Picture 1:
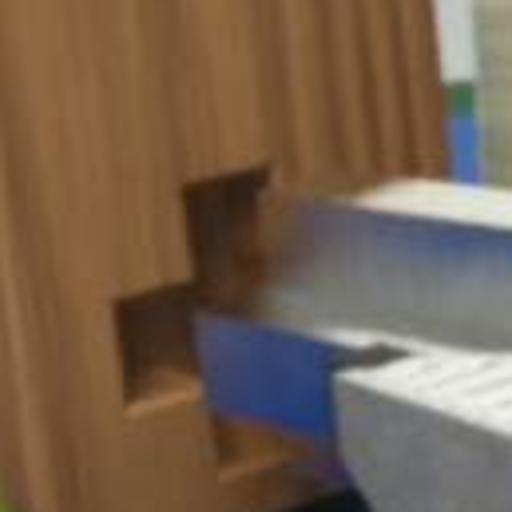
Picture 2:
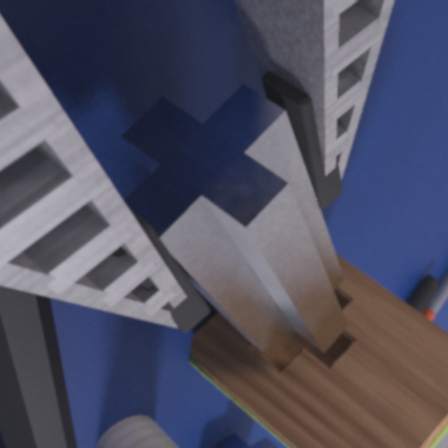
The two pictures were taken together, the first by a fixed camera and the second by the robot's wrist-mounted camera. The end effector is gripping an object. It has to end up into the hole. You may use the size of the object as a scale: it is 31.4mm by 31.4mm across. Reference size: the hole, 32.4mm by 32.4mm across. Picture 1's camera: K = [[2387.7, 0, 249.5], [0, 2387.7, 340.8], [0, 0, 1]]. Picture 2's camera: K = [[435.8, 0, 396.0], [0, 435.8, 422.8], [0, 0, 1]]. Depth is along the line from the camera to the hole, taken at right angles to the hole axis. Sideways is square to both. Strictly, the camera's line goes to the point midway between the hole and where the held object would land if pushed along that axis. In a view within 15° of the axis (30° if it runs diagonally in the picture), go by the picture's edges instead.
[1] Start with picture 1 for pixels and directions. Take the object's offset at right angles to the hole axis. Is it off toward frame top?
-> Yes

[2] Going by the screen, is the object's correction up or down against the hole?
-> The correction is down on the screen.

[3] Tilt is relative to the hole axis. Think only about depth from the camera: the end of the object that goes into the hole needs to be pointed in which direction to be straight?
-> Away from the camera

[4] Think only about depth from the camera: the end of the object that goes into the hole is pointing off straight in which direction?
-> Toward the camera

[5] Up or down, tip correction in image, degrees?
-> Up 2.7°

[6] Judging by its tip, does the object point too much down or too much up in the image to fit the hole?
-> down

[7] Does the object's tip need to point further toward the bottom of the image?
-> No
